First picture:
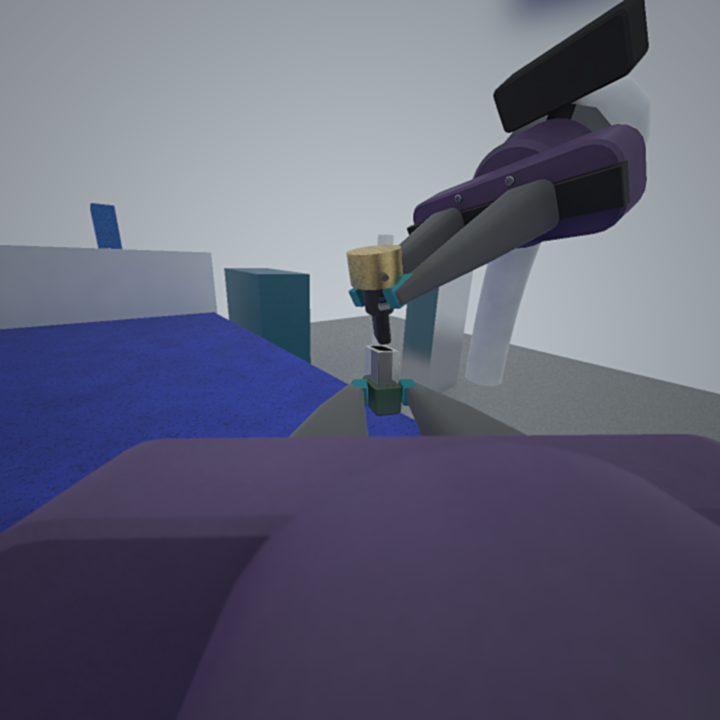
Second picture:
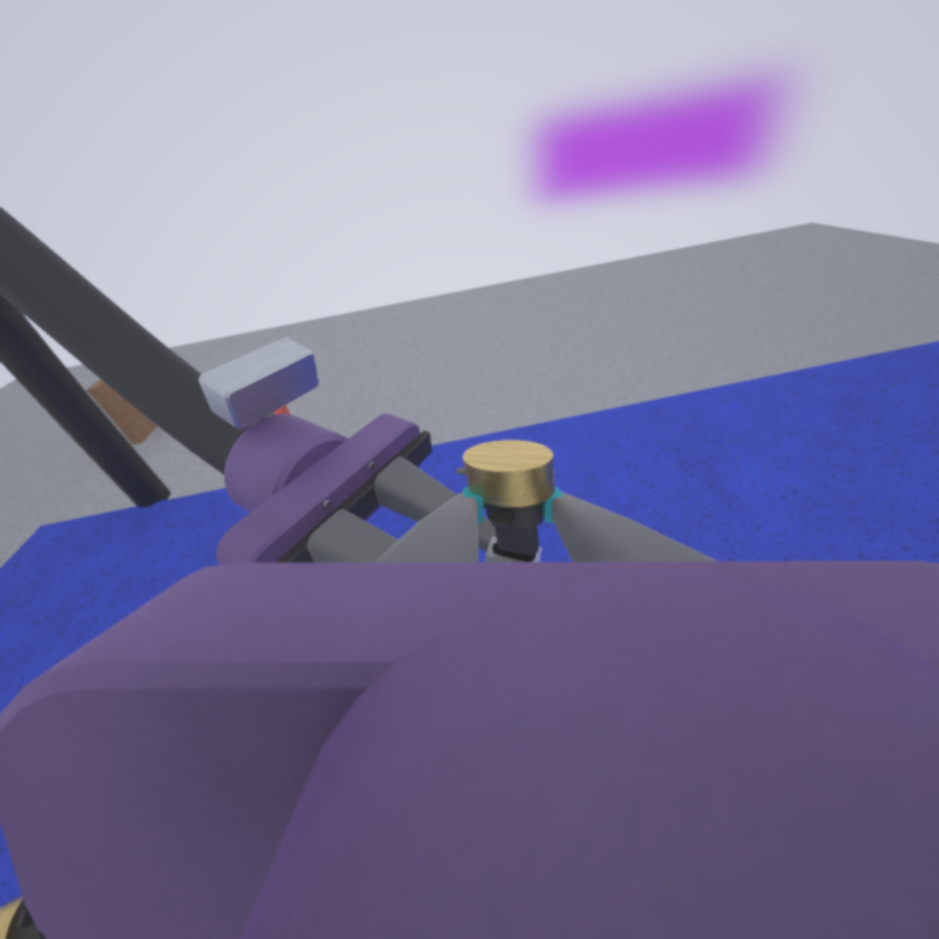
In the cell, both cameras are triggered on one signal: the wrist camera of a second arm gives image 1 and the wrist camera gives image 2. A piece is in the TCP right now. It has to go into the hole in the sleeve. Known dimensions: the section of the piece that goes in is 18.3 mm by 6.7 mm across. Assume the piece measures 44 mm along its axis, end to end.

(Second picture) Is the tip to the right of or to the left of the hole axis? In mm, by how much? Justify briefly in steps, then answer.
Tip at (518, 547), hole at (513, 551)
Gap along the axis ≈ 4.8 mm
Pushed straight in, it lands at (517, 554)
Its miss has a component of 3.9 px right
Scale that way ≈ 2.35 px/mm
Offset = 3.9 / 2.35 = 1.7 mm
=> right, 1.7 mm
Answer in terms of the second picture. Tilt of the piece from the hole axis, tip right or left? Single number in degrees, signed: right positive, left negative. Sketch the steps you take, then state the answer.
Tip at (518, 547)
30 mm back along its center line: (510, 487)
If it were straight, that would be at (523, 498)
The difference has a component of 14.7 px left
At about 2.66 px/mm, that's 14.7 / 2.66 = 5.5 mm
Its rear end leans asin(5.5 / 30) = 11° that way, so its tip points right
=> 11
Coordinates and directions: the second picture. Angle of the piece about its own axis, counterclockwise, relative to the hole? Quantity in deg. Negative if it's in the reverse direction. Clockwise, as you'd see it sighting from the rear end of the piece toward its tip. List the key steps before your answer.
Across its tip, its midline runs from (499, 544) to (537, 551)
Matched to the hole, that would run from (498, 545) to (538, 549)
So it's rolled about 8° clockwise
=> -8
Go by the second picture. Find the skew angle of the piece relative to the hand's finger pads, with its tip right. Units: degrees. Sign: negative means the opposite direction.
8
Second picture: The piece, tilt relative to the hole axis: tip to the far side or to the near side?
near side
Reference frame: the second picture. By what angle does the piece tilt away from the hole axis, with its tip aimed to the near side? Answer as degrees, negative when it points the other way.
12
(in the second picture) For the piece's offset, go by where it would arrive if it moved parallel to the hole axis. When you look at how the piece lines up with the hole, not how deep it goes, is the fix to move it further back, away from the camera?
Yes
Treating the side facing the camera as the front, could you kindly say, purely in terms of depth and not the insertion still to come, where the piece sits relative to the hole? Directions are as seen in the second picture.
In front of it
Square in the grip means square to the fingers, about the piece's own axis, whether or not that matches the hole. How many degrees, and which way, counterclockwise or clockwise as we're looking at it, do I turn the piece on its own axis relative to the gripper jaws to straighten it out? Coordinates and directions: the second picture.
25 degrees counterclockwise
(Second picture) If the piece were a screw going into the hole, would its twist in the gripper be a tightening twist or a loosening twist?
It would be a tightening twist of 25 degrees.
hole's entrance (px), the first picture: (381, 348)
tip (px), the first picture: (382, 338)
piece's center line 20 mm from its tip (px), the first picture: (378, 300)
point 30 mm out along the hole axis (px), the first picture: (382, 288)
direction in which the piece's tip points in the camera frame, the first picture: [0.13, 0.90, 0.41]
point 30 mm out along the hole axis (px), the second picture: (518, 504)
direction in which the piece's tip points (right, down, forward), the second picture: [0.15, 0.88, 0.45]
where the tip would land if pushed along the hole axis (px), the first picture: (382, 347)
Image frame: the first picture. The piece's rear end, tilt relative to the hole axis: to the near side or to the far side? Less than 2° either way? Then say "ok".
near side
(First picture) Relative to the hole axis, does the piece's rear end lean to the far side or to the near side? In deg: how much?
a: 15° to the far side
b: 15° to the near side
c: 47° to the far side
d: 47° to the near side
b
